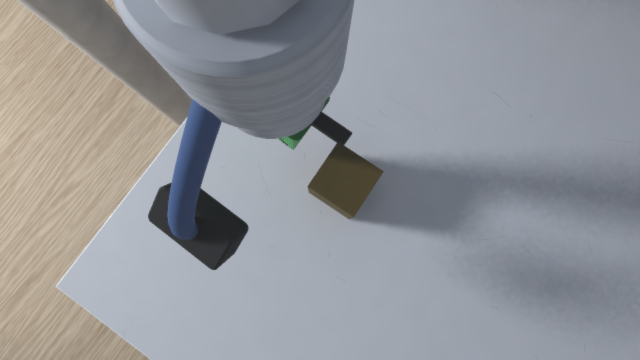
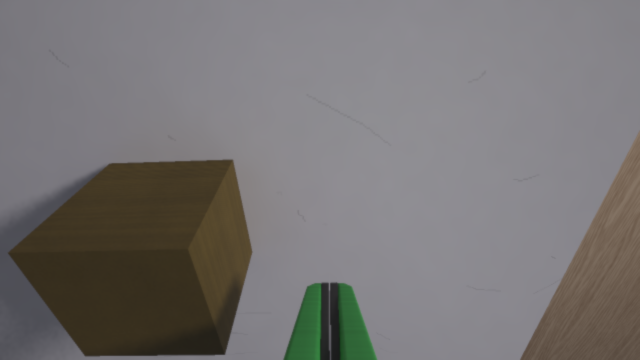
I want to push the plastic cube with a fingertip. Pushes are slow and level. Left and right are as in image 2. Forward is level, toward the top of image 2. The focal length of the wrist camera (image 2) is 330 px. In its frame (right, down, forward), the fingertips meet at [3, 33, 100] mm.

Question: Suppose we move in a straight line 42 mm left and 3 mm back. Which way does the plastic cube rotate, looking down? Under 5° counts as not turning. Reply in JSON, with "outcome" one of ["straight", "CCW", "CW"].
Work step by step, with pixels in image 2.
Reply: The push goes from [329, 289] to [193, 294].
In image 2, it goes mostly left.
The center of mass is at [163, 252]. Projected to the push's height, it's at [140, 292].
The push's line passes through the center of mass.
Pushing left, through the center of mass, slides it with almost no turn.
Answer: {"outcome": "straight"}

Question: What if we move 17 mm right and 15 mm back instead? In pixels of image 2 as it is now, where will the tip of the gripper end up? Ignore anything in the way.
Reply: [381, 321]

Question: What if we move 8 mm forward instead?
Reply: [330, 270]
